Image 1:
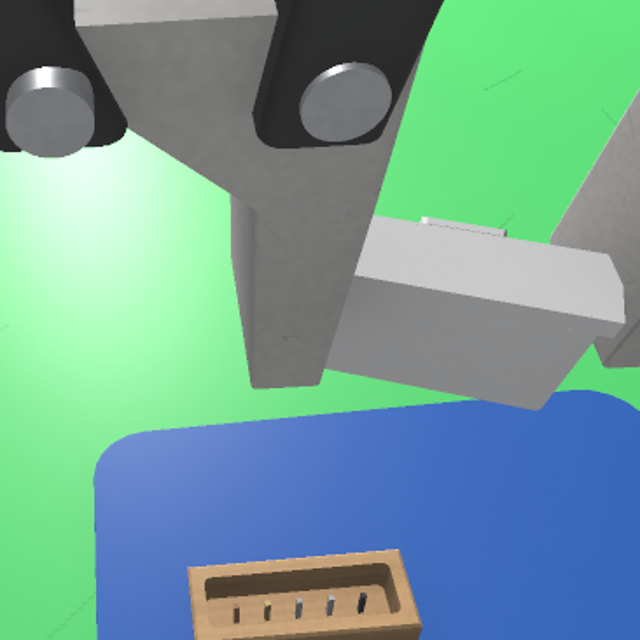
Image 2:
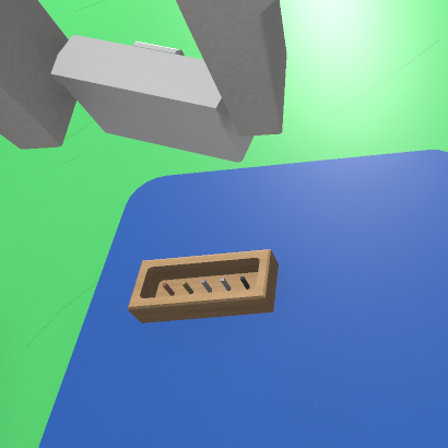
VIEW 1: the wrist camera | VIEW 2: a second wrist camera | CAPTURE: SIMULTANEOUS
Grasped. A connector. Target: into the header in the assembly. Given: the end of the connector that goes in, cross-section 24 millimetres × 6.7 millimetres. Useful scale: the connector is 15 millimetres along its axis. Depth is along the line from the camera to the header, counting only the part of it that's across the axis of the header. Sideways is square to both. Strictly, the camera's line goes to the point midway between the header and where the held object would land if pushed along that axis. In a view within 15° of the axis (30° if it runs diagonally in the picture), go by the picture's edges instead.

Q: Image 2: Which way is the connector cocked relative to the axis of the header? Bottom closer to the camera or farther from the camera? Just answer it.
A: farther
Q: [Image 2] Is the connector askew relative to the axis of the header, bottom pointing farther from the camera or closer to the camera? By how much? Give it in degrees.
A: farther, 11°
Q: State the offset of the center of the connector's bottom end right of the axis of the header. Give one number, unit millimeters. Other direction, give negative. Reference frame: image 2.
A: 11
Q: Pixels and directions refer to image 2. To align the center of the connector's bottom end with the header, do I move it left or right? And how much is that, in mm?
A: left, 11 mm
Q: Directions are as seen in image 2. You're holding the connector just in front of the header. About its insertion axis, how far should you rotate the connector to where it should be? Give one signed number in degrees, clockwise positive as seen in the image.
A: -18°
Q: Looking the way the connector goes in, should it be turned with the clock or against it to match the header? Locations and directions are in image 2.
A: Against it
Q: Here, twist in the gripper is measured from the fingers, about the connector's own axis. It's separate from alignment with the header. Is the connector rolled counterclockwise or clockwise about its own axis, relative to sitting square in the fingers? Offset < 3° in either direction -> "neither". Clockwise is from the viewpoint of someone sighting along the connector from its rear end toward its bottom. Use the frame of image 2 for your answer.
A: clockwise
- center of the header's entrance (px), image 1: [300, 594]
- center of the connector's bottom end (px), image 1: [415, 360]
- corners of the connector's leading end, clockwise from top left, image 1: [299, 311], [541, 356], [540, 413], [289, 363]
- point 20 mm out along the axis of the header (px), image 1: [309, 509]
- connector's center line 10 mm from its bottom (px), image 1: [445, 297]
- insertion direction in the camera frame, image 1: [0.10, 0.66, 0.74]
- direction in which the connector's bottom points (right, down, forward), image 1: [0.03, 0.52, 0.85]
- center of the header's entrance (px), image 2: [200, 277]
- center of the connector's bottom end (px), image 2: [180, 131]
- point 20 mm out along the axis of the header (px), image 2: [160, 224]
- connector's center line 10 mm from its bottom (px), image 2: [155, 92]
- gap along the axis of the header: 38 mm
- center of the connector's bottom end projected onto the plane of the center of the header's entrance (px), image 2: [250, 255]
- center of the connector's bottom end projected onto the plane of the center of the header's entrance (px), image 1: [370, 558]
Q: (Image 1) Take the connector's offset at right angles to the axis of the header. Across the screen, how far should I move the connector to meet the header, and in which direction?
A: 8 mm to the left
